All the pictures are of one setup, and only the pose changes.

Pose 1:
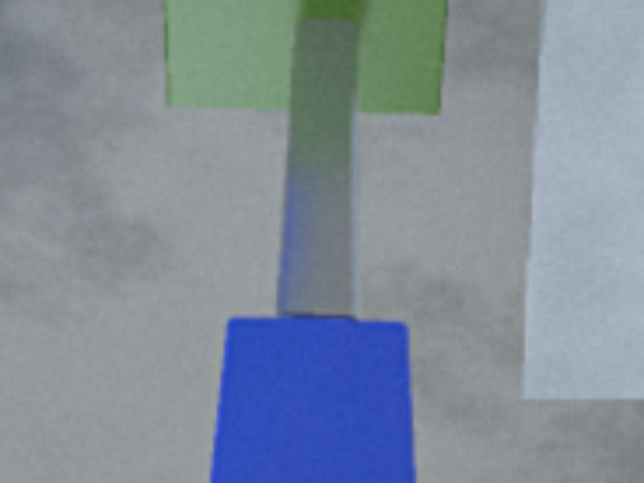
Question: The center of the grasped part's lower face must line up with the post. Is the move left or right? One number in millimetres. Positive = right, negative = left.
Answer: 0.0

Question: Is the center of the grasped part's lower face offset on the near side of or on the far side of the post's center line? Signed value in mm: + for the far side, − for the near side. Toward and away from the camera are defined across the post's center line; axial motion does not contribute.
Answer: 0.0
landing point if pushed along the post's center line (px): [317, 335]

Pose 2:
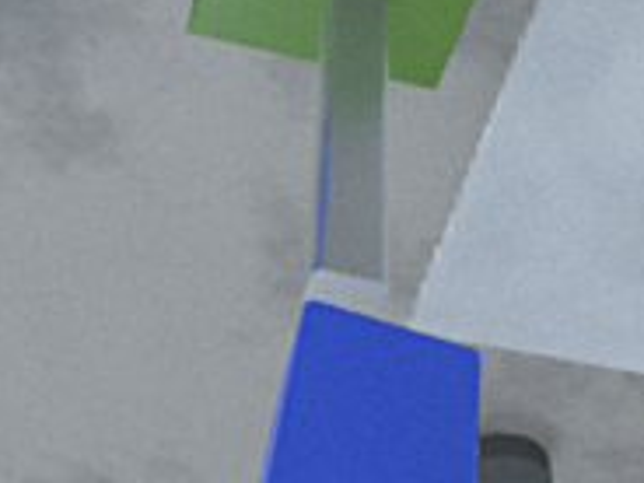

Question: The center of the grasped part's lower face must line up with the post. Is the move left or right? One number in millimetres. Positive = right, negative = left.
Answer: -3.6

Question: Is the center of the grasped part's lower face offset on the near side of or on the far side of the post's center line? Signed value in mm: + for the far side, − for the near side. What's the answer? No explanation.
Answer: -6.5
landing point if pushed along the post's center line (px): [378, 255]

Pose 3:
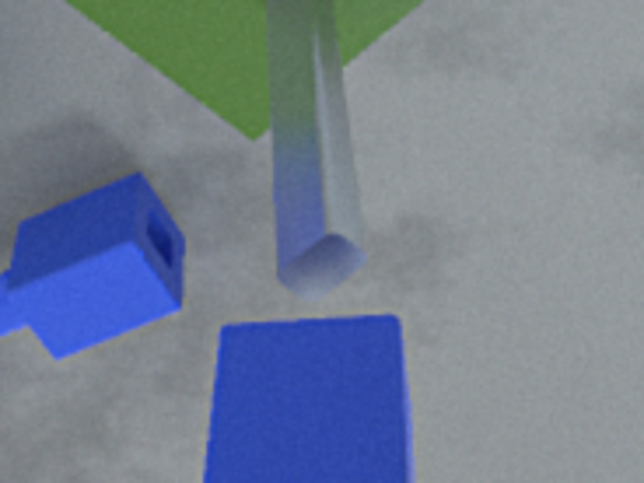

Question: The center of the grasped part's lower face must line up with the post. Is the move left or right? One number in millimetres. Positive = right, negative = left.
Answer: 1.3

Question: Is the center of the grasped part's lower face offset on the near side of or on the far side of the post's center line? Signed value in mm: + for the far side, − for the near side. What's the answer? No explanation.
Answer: 4.0
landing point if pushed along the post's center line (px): [311, 297]

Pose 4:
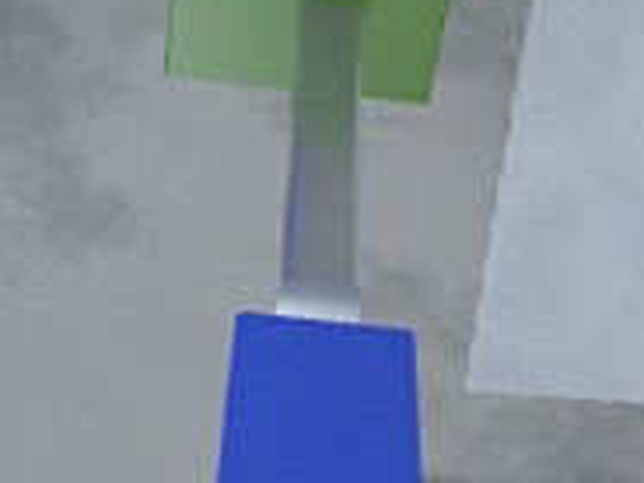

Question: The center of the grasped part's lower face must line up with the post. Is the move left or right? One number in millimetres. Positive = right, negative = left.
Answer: 0.0

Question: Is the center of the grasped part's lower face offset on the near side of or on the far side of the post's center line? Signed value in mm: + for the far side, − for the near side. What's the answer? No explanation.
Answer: 0.0
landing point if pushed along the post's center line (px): [319, 303]

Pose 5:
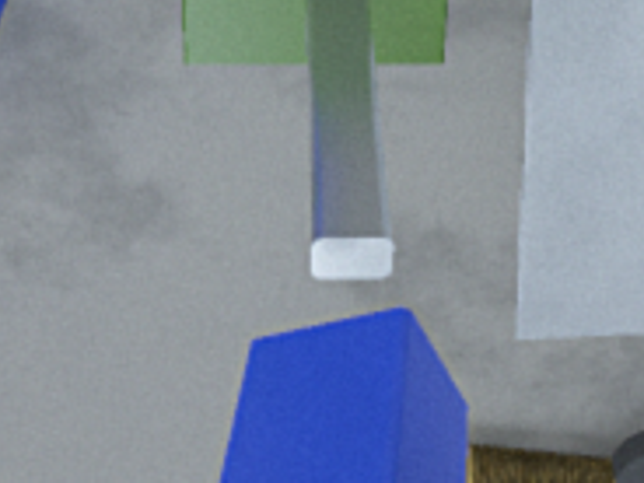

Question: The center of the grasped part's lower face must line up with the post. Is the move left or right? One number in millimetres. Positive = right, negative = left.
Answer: 0.0

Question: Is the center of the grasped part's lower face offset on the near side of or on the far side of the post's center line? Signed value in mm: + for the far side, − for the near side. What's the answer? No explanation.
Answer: 0.0
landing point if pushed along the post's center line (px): [352, 258]
